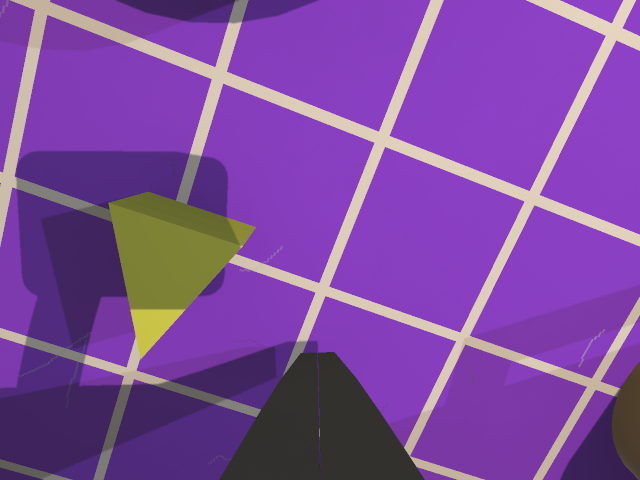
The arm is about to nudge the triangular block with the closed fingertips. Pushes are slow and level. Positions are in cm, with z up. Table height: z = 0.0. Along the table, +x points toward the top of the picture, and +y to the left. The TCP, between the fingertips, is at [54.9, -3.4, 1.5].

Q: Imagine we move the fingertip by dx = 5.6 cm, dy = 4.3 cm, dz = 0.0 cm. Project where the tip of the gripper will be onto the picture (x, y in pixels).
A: [172, 195]

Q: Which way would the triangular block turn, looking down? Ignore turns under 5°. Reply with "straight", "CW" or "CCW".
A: CCW
